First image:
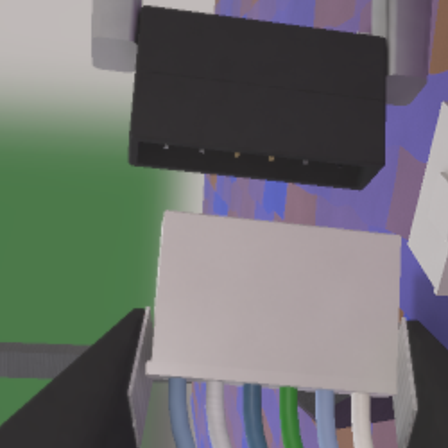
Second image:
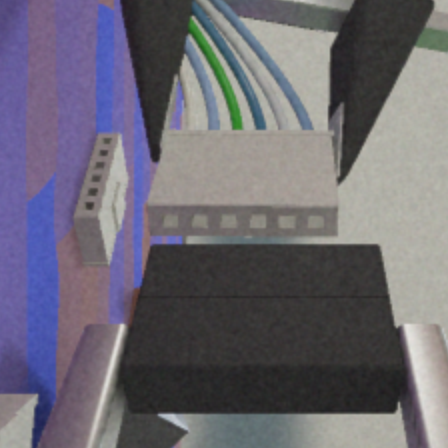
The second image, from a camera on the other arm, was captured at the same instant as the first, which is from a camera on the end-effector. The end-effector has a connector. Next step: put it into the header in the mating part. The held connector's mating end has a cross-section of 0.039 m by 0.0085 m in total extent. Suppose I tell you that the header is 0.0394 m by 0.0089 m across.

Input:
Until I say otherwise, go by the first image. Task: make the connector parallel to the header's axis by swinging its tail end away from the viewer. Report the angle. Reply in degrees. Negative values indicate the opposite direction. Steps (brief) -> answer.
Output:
If it were straight, the connector would be seen about 71° from end-on
It's seen about 74° from end-on
Its tail end leans 74 - 71 = 3° away from the viewer, so its leading end points toward the viewer
Final answer: -3
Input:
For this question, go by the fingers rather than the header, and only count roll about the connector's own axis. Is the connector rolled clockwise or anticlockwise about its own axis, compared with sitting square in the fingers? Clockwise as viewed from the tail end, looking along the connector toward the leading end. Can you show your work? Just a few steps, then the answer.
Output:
Across its leading end, its midline runs from (163, 216) to (392, 240)
Square in the fingers, that would run from (164, 223) to (398, 234)
So it's rolled about 11° clockwise
Final answer: Clockwise
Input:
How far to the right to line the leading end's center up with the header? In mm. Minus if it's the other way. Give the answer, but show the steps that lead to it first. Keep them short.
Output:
Leading end at (279, 229), header at (253, 165)
Gap along the axis ≈ 10.9 mm
Pushed straight in, it lands at (282, 168)
Its miss has a component of 28.5 px to the right
Scale that way ≈ 5.88 px/mm
Offset = 28.5 / 5.88 = 4.8 mm
Final answer: -4.8
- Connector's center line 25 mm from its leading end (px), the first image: (270, 378)
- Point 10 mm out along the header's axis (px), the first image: (250, 221)
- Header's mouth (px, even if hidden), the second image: (265, 265)
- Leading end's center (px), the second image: (243, 221)
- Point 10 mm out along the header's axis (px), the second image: (266, 226)
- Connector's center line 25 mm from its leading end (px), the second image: (249, 148)
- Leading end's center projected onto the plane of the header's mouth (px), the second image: (239, 264)
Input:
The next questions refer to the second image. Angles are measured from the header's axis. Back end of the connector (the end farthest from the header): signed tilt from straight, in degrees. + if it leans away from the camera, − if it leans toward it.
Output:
3°
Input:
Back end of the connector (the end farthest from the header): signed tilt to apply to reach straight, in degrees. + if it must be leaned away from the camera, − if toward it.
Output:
-3°
